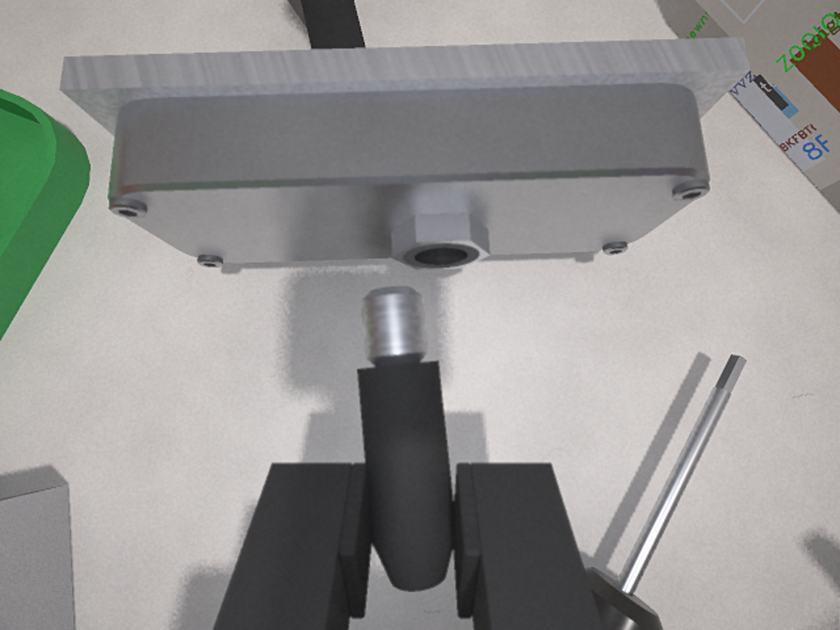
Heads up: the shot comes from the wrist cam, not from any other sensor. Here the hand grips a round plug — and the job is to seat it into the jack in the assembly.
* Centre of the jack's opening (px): [441, 256]
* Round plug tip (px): [390, 290]
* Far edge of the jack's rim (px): [439, 264]
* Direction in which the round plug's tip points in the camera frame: [-0.10, -0.99, 0.11]
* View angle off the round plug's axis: 80°
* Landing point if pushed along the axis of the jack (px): [389, 237]
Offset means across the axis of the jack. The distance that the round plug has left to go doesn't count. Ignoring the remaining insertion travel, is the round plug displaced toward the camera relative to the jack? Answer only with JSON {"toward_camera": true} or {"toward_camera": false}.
{"toward_camera": true}
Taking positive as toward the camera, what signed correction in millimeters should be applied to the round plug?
-12.7 mm
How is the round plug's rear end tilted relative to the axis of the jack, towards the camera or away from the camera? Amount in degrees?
4° away
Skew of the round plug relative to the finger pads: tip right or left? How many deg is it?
6° left
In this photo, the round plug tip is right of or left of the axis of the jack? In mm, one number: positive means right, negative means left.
-10.5
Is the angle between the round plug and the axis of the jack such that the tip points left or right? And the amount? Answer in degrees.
4° left
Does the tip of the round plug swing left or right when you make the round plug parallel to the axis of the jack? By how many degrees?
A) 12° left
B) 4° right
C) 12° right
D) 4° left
B
